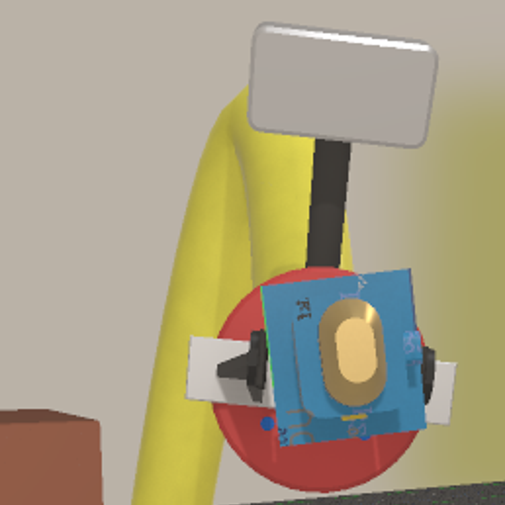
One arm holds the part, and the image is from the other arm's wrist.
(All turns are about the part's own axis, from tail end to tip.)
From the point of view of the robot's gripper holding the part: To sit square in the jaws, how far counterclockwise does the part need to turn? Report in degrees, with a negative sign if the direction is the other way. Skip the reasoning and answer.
12

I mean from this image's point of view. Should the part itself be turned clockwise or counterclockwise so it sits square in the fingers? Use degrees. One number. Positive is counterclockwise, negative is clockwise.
-12

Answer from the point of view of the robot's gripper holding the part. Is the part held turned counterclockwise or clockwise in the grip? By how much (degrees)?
12° clockwise
